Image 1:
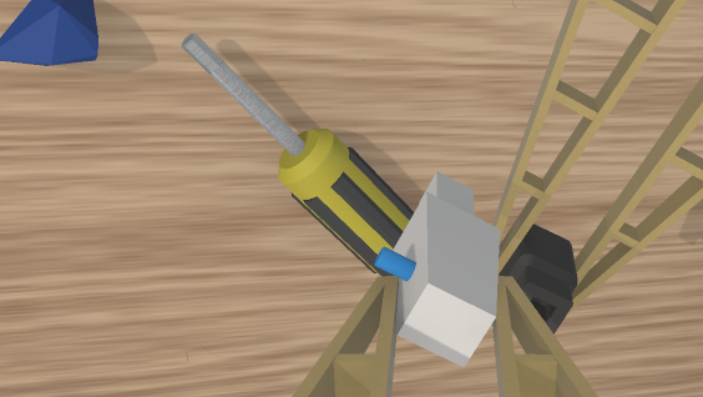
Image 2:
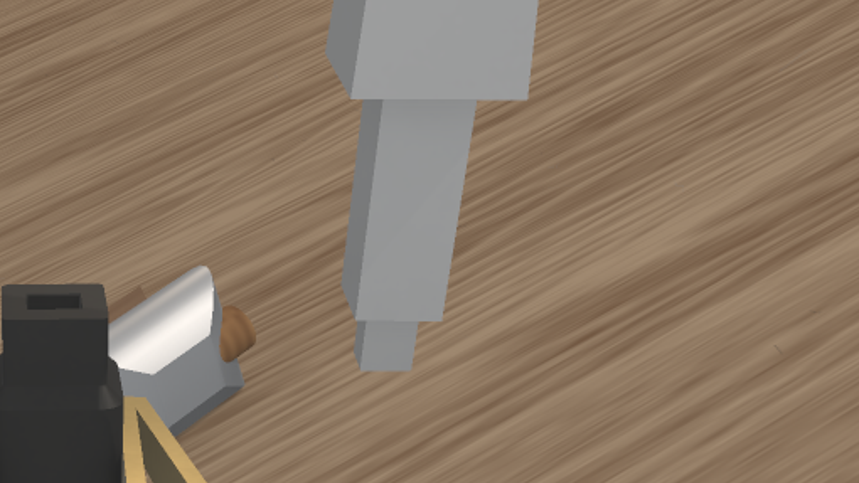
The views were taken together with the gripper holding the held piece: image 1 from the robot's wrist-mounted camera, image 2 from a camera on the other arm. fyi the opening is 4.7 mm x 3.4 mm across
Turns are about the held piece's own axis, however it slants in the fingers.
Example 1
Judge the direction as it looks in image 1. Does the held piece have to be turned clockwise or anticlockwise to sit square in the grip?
anticlockwise

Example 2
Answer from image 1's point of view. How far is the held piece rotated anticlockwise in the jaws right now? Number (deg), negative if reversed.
-29

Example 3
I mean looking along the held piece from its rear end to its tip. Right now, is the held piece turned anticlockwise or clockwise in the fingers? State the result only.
clockwise

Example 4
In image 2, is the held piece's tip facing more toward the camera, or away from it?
away

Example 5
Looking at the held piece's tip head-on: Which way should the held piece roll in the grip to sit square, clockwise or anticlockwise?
clockwise
